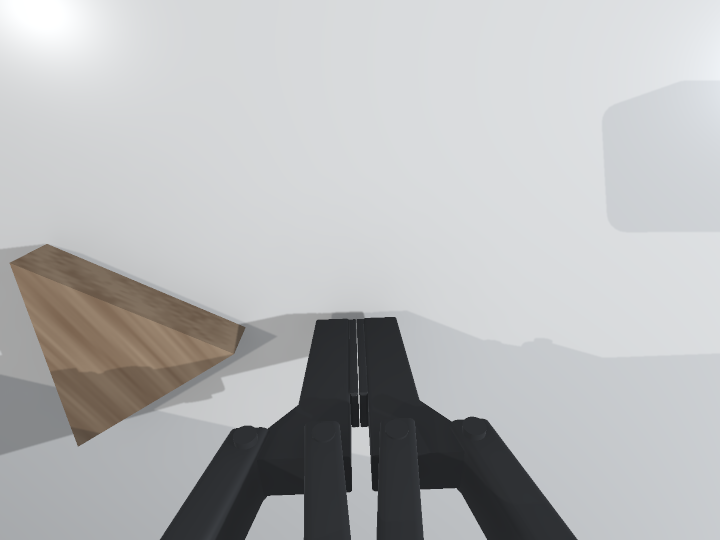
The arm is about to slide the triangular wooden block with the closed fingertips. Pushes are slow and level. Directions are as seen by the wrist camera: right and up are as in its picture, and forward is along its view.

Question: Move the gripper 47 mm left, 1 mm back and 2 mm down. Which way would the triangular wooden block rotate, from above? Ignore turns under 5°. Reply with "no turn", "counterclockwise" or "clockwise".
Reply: no turn

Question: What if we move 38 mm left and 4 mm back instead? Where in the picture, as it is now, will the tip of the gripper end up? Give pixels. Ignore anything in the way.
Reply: [220, 336]

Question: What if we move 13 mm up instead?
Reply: [355, 288]

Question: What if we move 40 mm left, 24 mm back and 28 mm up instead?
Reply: [183, 228]

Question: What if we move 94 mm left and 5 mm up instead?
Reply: [27, 316]
